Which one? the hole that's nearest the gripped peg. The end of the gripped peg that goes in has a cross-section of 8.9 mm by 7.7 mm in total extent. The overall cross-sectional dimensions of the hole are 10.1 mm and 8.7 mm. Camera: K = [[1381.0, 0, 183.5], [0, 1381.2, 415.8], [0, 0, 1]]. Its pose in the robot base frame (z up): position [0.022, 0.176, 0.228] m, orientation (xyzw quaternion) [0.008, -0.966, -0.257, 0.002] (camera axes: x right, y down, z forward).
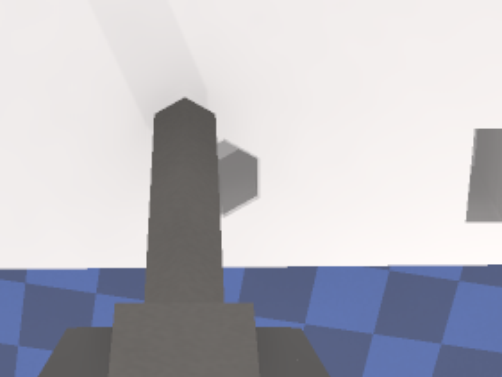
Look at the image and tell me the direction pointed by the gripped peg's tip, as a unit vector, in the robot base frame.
[0.00, -0.06, -1.00]

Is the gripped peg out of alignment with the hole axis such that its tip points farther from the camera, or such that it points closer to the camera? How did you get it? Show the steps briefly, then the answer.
If it were straight, the gripped peg would be seen about 18° from end-on
It's seen about 22° from end-on
Its tail end leans 22 - 18 = 4° farther from the camera, so its tip points closer to the camera
Answer: Closer

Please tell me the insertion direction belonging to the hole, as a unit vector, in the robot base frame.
[0.00, 0.00, -1.00]

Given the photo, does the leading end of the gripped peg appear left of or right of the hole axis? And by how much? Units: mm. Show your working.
Tip at (184, 130), hole at (223, 178)
Gap along the axis ≈ 1.5 mm
Pushed straight in, it lands at (184, 127)
Its miss has a component of 36.8 px left
Scale that way ≈ 7.78 px/mm
Offset = 36.8 / 7.78 = 4.7 mm
Answer: 4.7 mm left

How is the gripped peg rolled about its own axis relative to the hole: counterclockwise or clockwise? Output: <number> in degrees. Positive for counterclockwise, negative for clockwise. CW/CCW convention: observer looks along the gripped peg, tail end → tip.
-1

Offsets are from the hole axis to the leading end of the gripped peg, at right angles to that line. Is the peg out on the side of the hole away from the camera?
No

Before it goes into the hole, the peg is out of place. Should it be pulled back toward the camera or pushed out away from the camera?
Pushed out

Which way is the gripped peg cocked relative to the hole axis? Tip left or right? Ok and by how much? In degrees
0°

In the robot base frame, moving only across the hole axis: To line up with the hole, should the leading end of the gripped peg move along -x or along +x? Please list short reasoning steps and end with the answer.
Move right ≈ 4.7 mm, along [-1.00, -0.06, 0.00]
Move farther from the camera ≈ 7.1 mm, along [-0.06, 1.00, 0.00]
x: 4.7 × -1.0 + 7.1 × -0.06 = -5.1 mm
Answer: -x

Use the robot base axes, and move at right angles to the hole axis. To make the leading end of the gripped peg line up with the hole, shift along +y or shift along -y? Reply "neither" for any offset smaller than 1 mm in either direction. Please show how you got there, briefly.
Move right ≈ 4.7 mm, along [-1.00, -0.06, 0.00]
Move farther from the camera ≈ 7.1 mm, along [-0.06, 1.00, 0.00]
y: 4.7 × -0.06 + 7.1 × 1.0 = 6.8 mm
Answer: +y
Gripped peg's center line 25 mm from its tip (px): (184, 215)
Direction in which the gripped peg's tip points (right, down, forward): [0.00, -0.55, 0.84]
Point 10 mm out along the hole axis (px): (225, 206)
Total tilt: 3°
